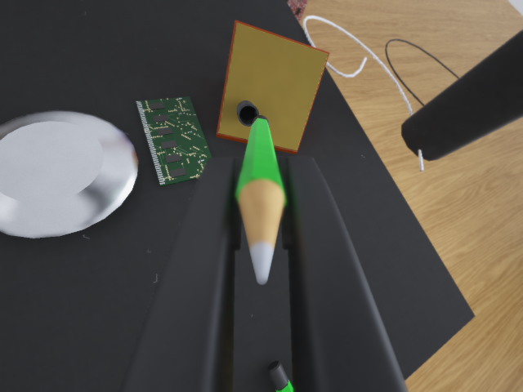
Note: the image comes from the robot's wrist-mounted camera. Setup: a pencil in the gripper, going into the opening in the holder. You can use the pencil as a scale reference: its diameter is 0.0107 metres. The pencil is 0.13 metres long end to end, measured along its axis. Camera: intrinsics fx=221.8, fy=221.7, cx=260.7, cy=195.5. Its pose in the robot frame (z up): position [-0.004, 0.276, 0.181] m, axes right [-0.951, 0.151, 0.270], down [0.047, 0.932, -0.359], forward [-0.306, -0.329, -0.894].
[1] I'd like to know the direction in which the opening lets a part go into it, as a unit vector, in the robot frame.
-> [-0.17, -0.74, -0.65]
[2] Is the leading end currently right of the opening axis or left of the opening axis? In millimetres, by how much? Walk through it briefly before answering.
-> Leading end at x=260, y=123, opening at x=248, y=115
Gap along the axis ≈ 33.4 mm
Pushed straight in, it lands at x=255, y=116
Its miss has a component of 6.7 px right
Scale that way ≈ 1.28 px/mm
Offset = 6.7 / 1.28 = 5.2 mm
Final answer: right, 5.2 mm
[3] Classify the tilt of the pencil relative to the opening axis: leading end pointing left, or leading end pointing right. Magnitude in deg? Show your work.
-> Leading end at x=260, y=123
50 mm back along its center line: x=260, y=140
If it were straight, that would be at x=274, y=143
The difference has a component of 13.6 px left
At about 2.21 px/mm, that's 13.6 / 2.21 = 6.2 mm
Its back end leans asin(6.2 / 50) = 7° that way, so its leading end points right
Final answer: right, 7°
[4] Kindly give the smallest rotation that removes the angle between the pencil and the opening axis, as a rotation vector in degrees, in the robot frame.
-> [-1, -5, 6]
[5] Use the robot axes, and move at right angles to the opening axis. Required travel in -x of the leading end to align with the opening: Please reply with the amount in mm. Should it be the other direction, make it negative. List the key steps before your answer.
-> Move right ≈ -5.2 mm, along [-0.98, 0.06, 0.19]
Move down in the image ≈ -0.8 mm, along [-0.10, 0.67, -0.73]
x: -5.2 × -0.98 + -0.8 × -0.1 = 5.2 mm
Final answer: -5.2
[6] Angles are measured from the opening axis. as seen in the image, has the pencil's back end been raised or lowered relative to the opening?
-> it's been raised.
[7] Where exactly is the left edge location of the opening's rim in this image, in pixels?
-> x=239, y=115
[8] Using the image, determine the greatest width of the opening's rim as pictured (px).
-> 19 px
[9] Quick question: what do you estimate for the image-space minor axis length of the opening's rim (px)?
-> 18 px
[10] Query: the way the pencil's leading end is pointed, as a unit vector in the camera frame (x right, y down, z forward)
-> [0.00, -0.44, 0.90]
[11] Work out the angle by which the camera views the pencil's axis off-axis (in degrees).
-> 8°
